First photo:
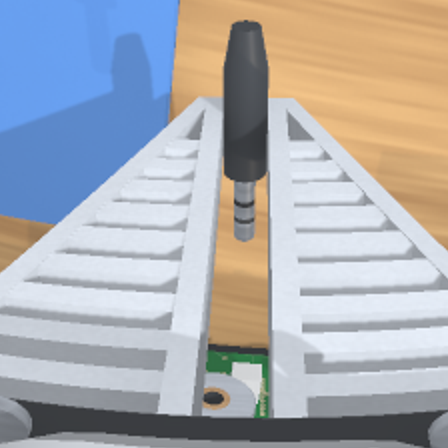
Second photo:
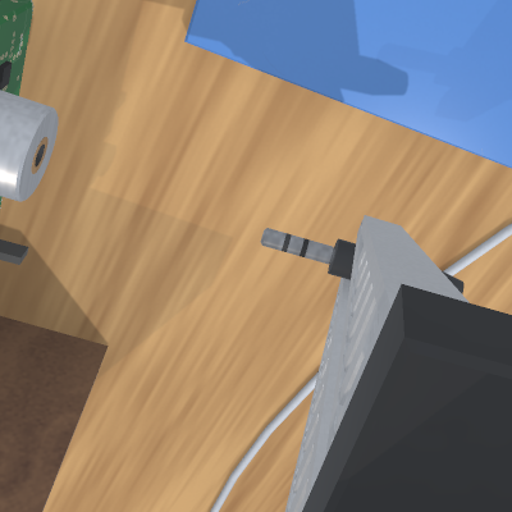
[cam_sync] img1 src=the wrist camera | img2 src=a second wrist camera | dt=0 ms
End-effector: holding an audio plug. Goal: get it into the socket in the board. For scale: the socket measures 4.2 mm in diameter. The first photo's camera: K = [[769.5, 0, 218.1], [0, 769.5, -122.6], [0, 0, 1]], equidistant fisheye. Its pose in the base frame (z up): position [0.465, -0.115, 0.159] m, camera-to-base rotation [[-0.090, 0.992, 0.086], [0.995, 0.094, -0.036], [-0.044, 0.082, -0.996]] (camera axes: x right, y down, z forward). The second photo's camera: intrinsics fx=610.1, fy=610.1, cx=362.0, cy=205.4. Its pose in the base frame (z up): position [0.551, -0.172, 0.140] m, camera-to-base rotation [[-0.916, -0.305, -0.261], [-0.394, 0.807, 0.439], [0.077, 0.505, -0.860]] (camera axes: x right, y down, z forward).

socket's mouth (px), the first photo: (213,398)
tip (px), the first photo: (244,237)
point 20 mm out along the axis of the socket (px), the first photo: (222,323)
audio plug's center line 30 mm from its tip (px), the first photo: (245,84)
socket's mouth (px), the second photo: (39,155)
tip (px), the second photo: (262,235)
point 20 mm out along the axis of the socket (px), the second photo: (156,191)
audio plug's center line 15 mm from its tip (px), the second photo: (338,257)
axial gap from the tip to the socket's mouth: 40.5 mm
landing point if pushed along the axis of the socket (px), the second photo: (35,166)
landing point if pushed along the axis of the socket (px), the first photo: (222,402)

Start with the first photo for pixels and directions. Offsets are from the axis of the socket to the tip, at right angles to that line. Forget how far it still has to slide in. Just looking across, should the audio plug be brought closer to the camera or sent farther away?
farther away

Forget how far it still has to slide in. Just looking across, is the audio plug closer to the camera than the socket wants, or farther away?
closer

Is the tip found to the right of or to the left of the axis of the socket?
right

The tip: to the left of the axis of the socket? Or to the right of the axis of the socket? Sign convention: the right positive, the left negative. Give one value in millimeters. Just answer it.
1.9

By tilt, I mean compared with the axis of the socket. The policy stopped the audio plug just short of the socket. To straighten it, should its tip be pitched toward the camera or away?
Its tip should be pitched toward the camera.

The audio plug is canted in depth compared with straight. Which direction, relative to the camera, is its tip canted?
Away from the camera
